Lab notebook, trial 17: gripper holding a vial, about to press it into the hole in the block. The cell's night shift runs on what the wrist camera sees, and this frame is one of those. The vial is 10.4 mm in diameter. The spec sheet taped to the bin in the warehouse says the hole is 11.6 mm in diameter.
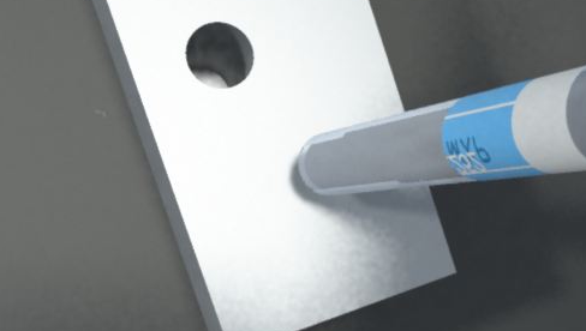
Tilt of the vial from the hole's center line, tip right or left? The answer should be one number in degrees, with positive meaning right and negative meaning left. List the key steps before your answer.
Tip at (325, 164)
50 mm back along its center line: (481, 137)
If it were straight, that would be at (407, 127)
The difference has a component of 76.3 px right
At about 8.0 px/mm, that's 76.3 / 8.0 = 9.5 mm
Its upper end leans asin(9.5 / 50) = 11° that way, so its tip points left
So: -11
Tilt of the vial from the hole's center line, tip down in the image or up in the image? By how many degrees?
up, 1°
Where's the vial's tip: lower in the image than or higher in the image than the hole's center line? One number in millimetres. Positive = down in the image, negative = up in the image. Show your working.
Tip at (325, 164), hole at (220, 55)
Gap along the axis ≈ 11.1 mm
Pushed straight in, it lands at (313, 170)
Its miss has a component of 110.4 px down in the image
Scale that way ≈ 5.72 px/mm
Offset = 110.4 / 5.72 = 19.3 mm
So: 19.3
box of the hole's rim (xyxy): [185, 21, 254, 88]
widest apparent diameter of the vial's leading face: 56 px
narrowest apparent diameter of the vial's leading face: 52 px
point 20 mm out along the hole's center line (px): (231, 29)
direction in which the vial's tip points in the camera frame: [-0.49, -0.01, 0.87]
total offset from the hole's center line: 25.2 mm
